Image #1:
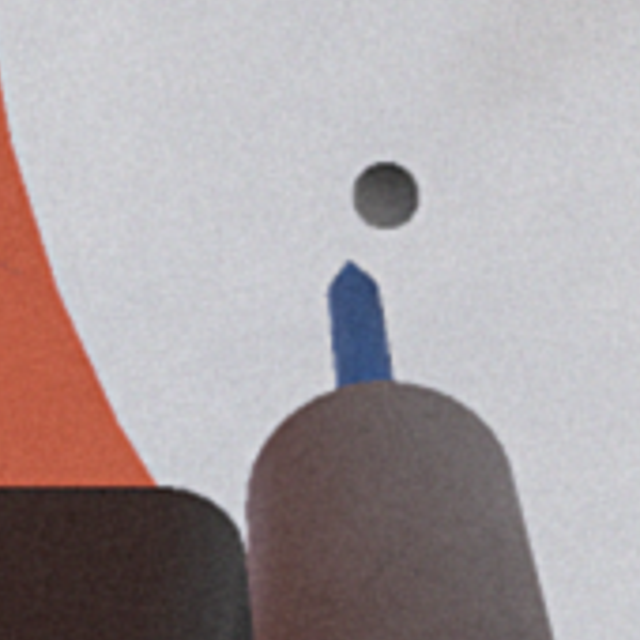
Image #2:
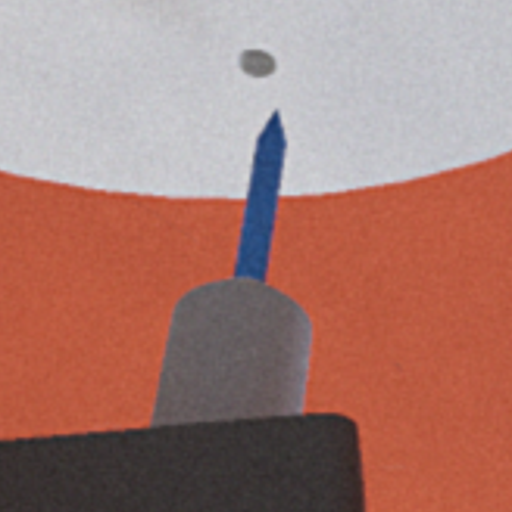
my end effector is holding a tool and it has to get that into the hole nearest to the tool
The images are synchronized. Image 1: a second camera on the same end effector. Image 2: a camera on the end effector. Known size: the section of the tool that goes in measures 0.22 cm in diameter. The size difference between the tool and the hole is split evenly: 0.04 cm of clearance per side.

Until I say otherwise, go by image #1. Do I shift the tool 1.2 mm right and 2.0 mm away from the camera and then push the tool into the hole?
No. That move goes the wrong way. Swing the tool's back end 6 degrees left and 2 degrees towards the camera, pivoting on its leading end. Move the tool 1.2 mm right and 2.0 mm towards the camera. Then slide it straight in.
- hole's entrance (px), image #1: x=385, y=196
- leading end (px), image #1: x=349, y=263
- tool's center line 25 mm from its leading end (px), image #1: x=390, y=571
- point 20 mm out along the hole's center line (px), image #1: x=369, y=377
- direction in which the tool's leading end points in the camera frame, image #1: [-0.10, -0.61, 0.78]
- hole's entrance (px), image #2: x=256, y=63
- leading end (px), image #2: x=276, y=110
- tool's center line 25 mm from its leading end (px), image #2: x=233, y=378
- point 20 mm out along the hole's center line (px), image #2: x=208, y=280
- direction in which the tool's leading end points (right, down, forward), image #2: [0.15, -0.76, 0.63]
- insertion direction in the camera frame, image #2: [0.19, -0.82, 0.55]
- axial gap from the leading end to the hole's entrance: 3.3 mm
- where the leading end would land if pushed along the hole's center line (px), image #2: x=283, y=78
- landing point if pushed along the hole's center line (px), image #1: x=352, y=237
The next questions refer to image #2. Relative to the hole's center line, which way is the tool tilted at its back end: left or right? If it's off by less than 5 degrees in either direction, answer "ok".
ok
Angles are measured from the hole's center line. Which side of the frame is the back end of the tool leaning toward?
Right
